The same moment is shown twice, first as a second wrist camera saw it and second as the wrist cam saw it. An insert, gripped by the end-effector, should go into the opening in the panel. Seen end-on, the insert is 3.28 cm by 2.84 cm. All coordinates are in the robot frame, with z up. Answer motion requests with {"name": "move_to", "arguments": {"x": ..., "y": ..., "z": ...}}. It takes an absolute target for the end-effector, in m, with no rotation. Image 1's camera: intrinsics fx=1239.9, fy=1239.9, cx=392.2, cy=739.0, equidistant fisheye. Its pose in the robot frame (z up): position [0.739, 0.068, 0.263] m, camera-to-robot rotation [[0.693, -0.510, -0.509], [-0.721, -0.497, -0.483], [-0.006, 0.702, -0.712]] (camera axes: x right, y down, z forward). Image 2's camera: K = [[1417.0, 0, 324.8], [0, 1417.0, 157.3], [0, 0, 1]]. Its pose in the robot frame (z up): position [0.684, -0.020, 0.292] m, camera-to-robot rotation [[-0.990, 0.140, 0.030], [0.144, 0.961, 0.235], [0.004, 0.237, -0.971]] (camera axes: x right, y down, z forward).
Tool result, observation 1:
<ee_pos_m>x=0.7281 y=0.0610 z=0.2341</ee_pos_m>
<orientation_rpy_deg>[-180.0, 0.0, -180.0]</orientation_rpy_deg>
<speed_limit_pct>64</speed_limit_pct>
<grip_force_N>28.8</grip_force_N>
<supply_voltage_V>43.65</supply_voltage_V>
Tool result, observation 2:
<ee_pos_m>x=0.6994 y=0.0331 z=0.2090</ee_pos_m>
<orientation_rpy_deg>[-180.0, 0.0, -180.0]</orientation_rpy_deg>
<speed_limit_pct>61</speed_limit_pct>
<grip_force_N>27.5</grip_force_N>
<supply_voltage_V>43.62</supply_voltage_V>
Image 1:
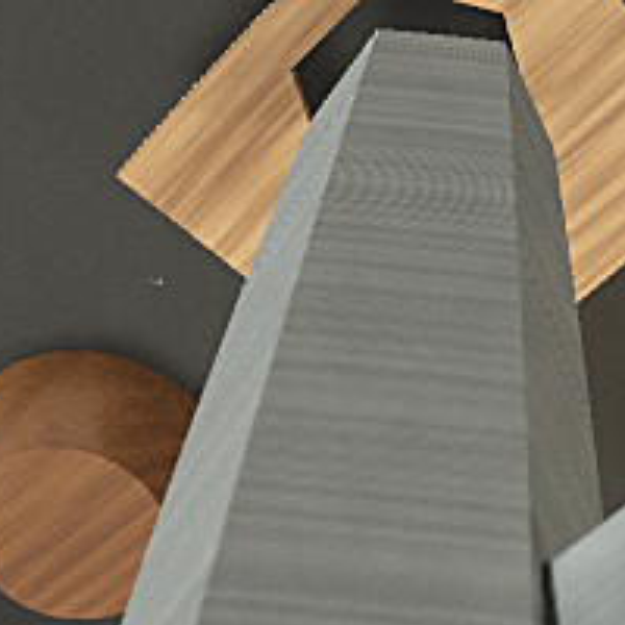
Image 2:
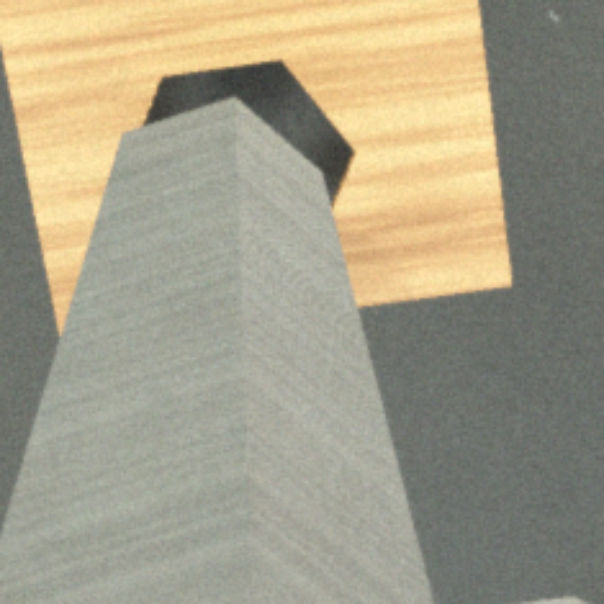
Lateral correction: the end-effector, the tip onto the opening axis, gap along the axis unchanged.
{"name": "move_to", "arguments": {"x": 0.6972, "y": 0.0339, "z": 0.2090}}
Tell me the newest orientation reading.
[-180.0, 0.0, -180.0]
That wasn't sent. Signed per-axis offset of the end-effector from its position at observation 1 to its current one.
x=-0.0287 y=-0.0279 z=-0.0251
